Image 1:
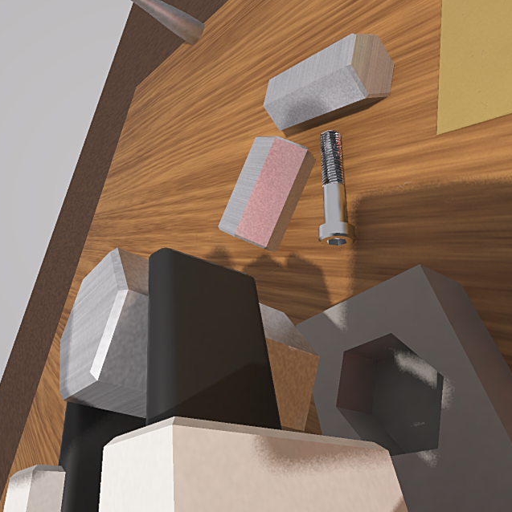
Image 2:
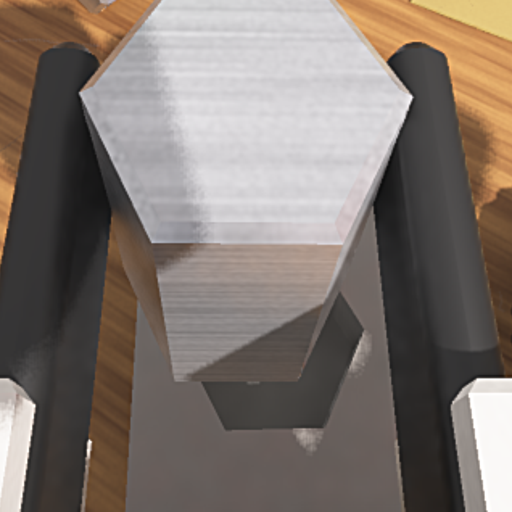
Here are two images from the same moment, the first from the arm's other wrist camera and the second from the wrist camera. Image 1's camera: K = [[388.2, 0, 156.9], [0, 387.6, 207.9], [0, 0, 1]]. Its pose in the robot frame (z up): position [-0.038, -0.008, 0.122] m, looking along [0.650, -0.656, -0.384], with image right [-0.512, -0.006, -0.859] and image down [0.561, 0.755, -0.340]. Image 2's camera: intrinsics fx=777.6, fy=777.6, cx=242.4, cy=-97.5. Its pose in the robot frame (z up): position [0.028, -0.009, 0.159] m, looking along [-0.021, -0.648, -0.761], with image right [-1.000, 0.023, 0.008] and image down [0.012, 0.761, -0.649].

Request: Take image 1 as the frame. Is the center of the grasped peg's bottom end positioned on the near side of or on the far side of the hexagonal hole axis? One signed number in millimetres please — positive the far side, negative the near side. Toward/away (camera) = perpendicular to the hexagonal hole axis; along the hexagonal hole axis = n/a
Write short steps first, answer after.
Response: Tip at [272, 375], hexagonal hole at [384, 393]
Gap along the axis ≈ 32.3 mm
Pushed straight in, it lands at [364, 397]
Its miss has a component of 20.0 px to the far side
Scale that way ≈ 3.78 px/mm
Offset = 20.0 / 3.78 = 5.3 mm
Answer: 5.3
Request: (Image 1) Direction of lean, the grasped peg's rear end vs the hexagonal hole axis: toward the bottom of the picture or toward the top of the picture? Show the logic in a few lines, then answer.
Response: Tip at [272, 375]
30 mm back along its center line: [163, 342]
If it were straight, that would be at [161, 349]
The difference has a component of 7.7 px toward the top of the picture
At about 5.24 px/mm, that's 7.7 / 5.24 = 1.5 mm
Its rear end leans asin(1.5 / 30) = 3° that way, so its tip points toward the bottom of the picture
Answer: Up
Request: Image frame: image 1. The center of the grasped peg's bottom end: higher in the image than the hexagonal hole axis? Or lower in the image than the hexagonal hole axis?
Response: Lower
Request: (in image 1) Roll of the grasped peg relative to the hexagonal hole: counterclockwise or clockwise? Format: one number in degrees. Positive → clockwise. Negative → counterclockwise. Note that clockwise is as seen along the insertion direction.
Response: 1
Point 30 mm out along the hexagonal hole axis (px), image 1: [298, 372]
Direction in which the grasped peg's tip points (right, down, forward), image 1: [0.85, 0.38, 0.37]
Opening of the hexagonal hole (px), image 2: [271, 331]
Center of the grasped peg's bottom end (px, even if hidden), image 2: [236, 272]
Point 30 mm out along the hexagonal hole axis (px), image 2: [279, 279]
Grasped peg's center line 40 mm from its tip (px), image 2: [244, 127]
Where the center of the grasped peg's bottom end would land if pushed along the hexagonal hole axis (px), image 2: [236, 330]
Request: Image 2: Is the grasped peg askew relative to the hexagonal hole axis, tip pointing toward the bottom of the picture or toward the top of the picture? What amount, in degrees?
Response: Down, 3 deg
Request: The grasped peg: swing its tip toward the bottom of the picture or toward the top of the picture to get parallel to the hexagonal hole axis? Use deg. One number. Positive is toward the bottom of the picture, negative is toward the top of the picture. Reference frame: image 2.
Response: -3
